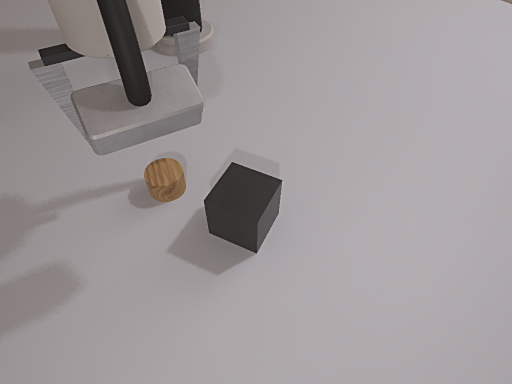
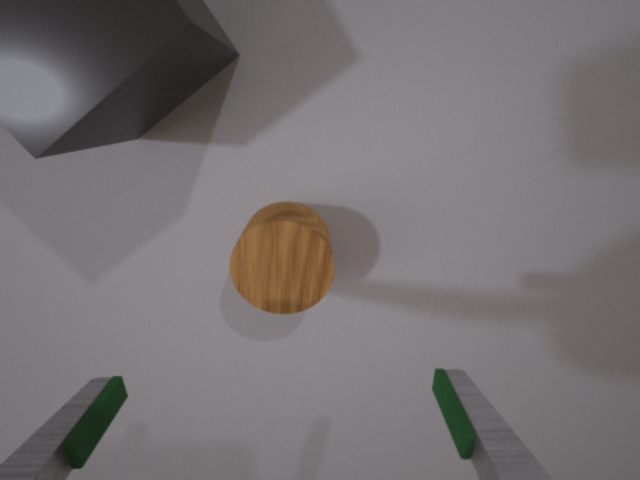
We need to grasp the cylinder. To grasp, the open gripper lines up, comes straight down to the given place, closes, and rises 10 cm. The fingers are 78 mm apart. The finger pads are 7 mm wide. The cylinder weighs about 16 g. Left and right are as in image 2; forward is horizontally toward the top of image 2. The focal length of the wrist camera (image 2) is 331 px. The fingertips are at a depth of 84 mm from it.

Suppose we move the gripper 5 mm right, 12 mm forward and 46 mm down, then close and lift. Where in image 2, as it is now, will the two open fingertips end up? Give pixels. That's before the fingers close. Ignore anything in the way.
(197, 262) and (408, 258)

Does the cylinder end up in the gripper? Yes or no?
Yes
